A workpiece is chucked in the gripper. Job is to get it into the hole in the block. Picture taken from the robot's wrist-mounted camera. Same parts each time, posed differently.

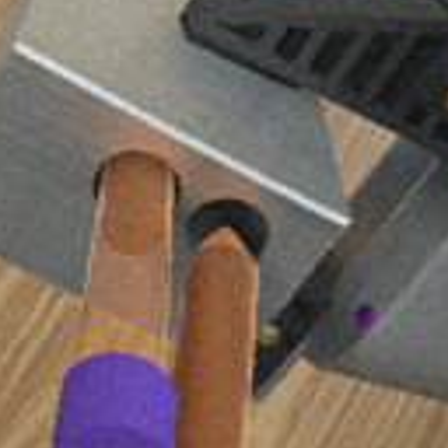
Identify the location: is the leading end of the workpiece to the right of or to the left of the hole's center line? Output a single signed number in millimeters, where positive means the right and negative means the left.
-0.2
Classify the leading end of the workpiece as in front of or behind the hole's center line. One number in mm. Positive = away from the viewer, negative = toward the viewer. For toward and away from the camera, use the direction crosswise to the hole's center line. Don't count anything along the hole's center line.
-0.2
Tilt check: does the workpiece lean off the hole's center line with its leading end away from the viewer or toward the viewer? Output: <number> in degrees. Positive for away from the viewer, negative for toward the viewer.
-2
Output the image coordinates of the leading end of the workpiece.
(225, 234)
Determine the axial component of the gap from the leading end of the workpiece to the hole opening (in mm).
0.3 mm

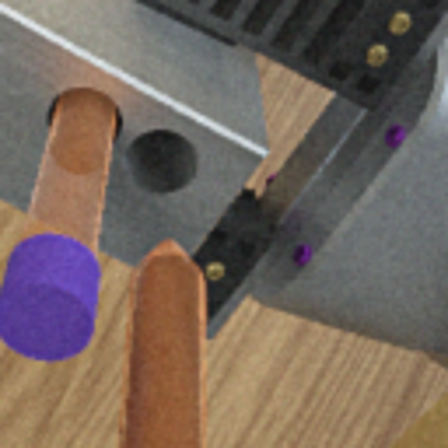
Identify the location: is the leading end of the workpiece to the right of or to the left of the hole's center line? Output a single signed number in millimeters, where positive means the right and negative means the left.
1.7
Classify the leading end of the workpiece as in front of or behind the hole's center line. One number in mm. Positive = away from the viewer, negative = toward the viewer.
-1.0
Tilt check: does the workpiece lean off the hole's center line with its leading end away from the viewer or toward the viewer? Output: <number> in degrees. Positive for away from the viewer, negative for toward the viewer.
0
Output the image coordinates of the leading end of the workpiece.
(168, 246)
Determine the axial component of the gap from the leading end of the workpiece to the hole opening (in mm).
26.0 mm

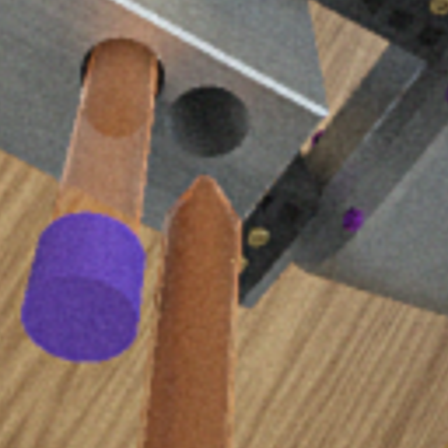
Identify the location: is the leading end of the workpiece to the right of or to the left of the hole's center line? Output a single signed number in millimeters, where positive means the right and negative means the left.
-0.2
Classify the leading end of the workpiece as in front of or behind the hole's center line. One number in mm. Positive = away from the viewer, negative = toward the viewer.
1.5
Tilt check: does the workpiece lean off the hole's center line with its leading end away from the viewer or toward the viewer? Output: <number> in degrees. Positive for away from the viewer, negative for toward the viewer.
-6
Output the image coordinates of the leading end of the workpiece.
(205, 181)
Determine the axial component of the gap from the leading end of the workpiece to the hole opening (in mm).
13.4 mm

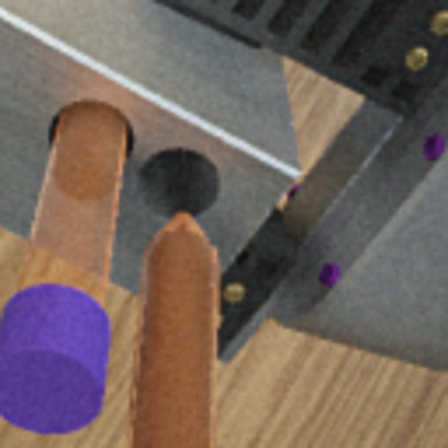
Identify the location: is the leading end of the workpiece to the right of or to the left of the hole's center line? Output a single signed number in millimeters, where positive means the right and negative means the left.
0.7
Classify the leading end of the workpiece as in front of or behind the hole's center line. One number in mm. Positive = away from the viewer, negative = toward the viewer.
1.5
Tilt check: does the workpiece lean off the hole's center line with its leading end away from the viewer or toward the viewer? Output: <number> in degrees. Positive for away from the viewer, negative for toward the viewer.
-3
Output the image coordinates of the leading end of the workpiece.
(182, 219)
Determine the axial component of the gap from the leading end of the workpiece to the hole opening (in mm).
7.0 mm

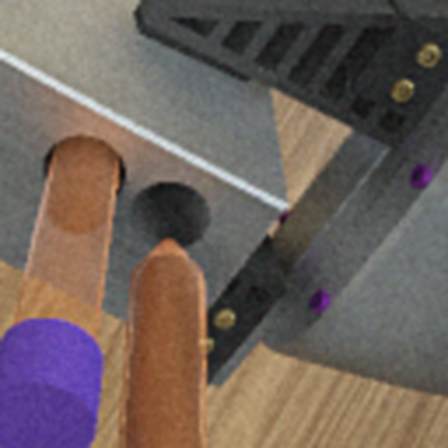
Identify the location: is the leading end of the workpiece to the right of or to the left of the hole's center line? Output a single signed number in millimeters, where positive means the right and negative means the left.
0.0
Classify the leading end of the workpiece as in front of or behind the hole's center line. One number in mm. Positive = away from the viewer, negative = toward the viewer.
0.0
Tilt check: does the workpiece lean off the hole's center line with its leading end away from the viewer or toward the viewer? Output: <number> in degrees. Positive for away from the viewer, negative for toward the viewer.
0
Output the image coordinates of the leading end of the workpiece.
(168, 246)
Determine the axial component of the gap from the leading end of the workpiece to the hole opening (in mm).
8.0 mm

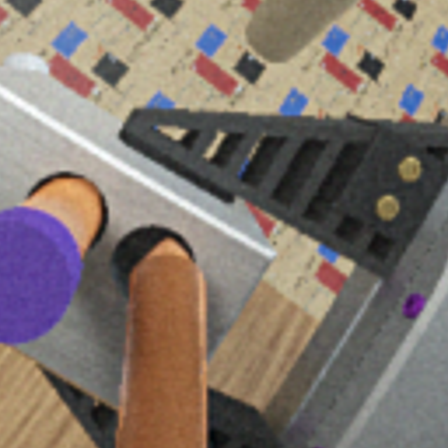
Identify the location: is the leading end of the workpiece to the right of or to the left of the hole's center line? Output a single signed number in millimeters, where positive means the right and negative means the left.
2.2
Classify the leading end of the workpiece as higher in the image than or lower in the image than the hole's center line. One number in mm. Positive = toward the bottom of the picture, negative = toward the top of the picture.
-3.0
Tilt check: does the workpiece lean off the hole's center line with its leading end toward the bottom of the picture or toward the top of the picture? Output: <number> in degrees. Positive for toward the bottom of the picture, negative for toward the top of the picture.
-26
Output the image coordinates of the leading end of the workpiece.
(168, 246)
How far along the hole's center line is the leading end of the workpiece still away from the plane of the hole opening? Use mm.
Can't tell exactly from nearly end-on: about 0 to 9 mm. A look from the side would help.

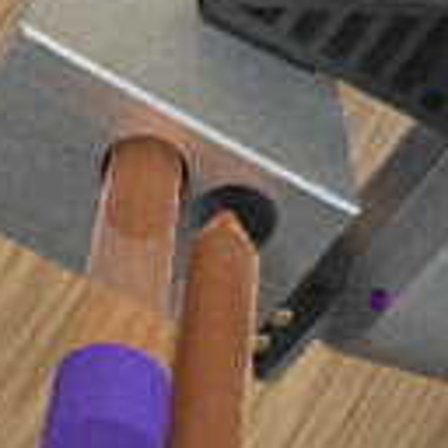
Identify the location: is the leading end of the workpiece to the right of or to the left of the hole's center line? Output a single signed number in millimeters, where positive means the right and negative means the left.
-1.2
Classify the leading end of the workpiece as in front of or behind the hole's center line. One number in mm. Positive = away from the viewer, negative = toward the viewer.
-0.9
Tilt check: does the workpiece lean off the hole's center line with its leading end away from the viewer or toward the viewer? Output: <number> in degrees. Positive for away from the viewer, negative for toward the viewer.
-2
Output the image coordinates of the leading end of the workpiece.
(225, 218)
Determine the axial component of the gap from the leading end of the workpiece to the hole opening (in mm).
0.8 mm
